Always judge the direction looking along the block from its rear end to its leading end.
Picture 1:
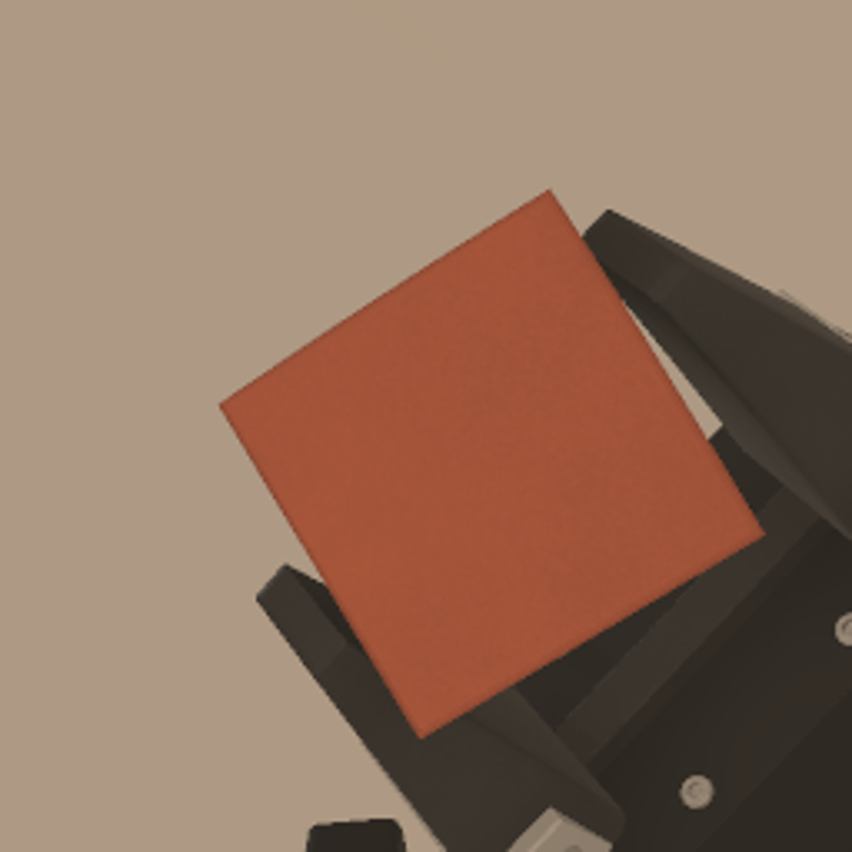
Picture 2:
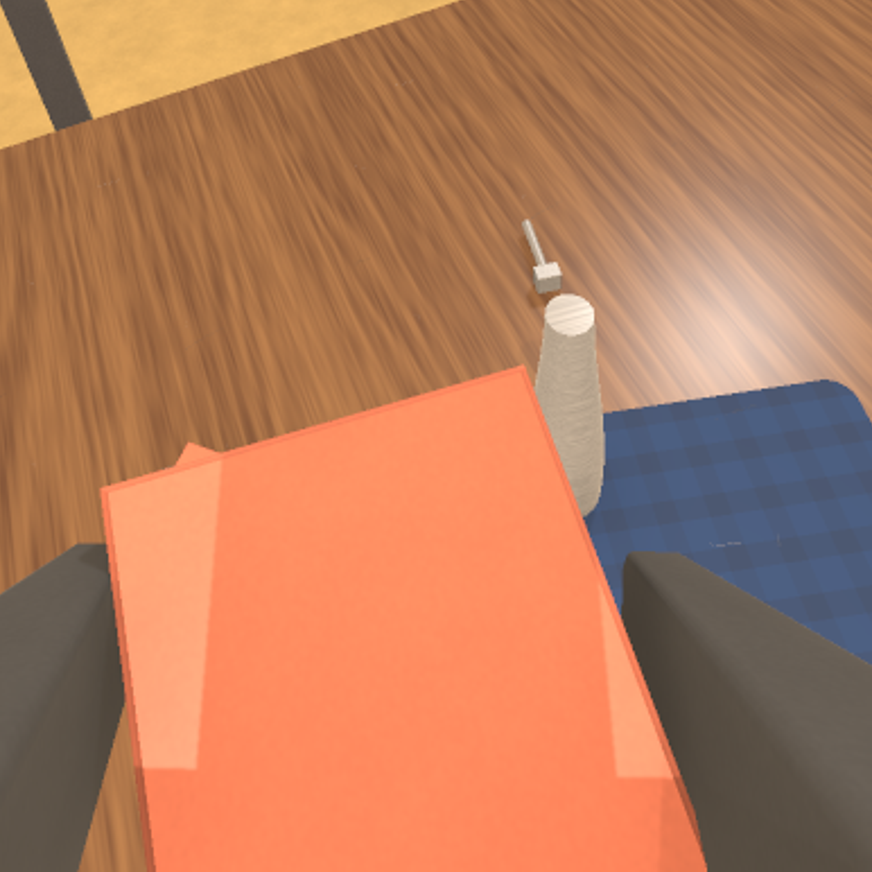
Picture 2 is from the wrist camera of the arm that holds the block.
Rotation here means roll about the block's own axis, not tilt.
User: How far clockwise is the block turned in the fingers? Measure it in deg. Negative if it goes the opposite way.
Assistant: -16
